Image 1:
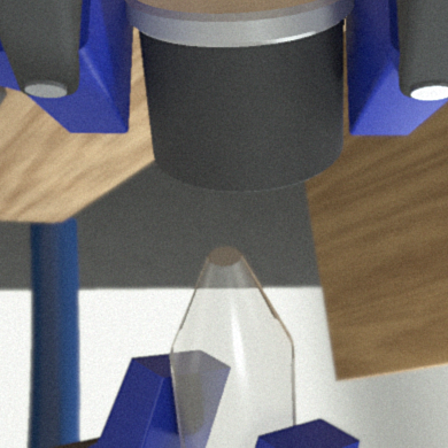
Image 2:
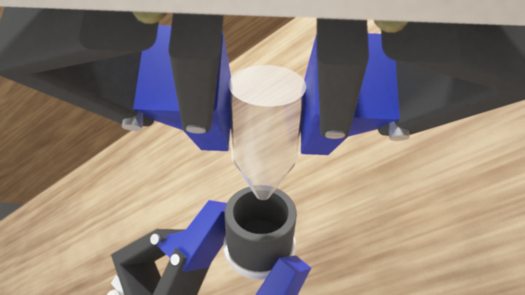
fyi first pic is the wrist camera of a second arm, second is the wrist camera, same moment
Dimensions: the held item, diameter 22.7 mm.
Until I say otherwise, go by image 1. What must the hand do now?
Move the held item 5.1 mm to the right and 4.6 mm further from the camera. Then guide it straight in.
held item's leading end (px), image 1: (224, 256)
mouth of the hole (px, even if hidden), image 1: (247, 144)
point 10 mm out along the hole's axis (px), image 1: (250, 197)
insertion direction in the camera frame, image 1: [-0.05, -0.89, -0.45]
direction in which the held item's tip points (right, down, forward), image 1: [-0.05, -0.89, -0.45]
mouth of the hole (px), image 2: (260, 210)
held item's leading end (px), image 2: (263, 194)
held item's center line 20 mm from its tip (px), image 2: (264, 155)
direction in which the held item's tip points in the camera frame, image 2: [-0.03, 0.75, 0.66]
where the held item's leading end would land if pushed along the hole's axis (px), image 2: (261, 223)
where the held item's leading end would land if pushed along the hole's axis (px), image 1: (217, 160)
